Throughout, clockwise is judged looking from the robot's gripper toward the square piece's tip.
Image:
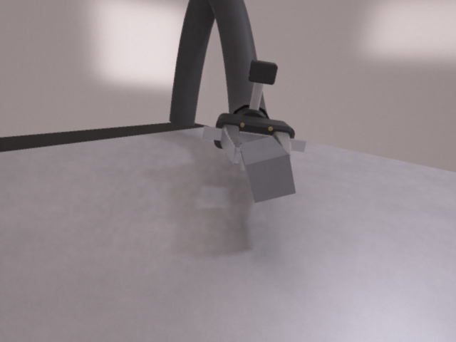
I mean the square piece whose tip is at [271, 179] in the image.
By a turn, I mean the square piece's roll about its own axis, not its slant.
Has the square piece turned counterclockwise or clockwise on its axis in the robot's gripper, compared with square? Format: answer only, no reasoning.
Clockwise
